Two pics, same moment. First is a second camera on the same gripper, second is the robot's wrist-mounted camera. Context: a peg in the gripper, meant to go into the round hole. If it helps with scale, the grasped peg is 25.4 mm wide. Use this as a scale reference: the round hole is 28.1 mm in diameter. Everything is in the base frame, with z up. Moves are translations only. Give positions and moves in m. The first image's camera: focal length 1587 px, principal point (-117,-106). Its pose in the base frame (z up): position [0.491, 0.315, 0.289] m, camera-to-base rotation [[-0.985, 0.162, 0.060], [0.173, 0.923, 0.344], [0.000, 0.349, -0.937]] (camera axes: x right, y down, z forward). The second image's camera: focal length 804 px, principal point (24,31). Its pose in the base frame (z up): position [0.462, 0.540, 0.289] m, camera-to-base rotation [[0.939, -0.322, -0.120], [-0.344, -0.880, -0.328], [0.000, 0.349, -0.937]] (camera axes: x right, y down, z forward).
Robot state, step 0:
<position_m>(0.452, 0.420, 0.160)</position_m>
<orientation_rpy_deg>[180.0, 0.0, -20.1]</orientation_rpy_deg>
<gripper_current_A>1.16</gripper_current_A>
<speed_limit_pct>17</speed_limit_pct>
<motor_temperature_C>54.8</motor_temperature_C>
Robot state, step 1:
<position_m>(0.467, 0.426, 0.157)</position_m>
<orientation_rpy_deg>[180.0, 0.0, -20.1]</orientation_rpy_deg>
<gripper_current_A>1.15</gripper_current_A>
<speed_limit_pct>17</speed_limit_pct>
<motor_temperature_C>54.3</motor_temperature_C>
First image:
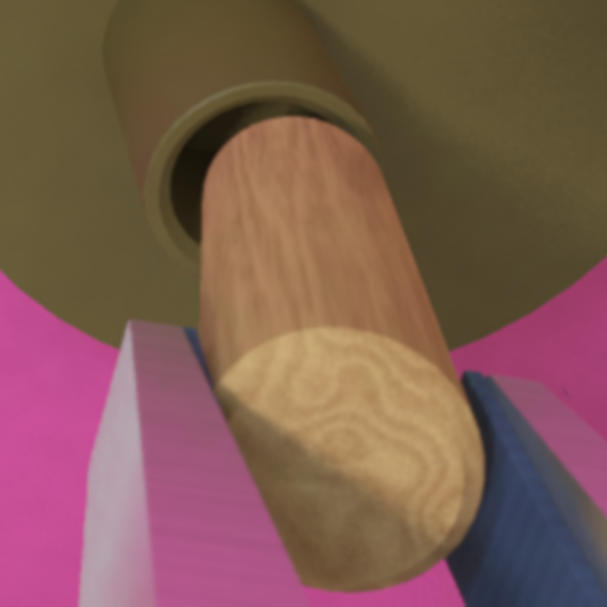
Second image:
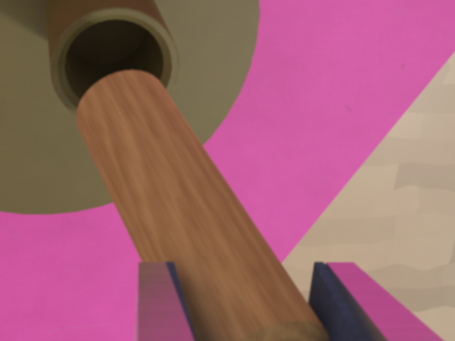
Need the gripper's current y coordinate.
0.426
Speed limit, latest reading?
17%
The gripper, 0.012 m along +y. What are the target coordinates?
(0.467, 0.438, 0.157)
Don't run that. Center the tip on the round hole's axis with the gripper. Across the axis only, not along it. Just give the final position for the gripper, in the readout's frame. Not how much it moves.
(0.469, 0.431, 0.157)
